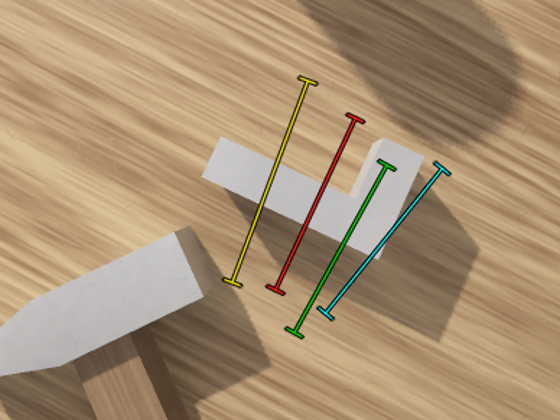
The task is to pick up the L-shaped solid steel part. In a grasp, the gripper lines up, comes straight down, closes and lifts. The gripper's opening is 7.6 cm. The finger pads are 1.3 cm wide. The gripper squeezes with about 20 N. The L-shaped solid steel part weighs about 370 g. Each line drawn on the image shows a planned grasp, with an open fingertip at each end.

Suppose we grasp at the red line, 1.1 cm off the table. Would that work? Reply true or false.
true
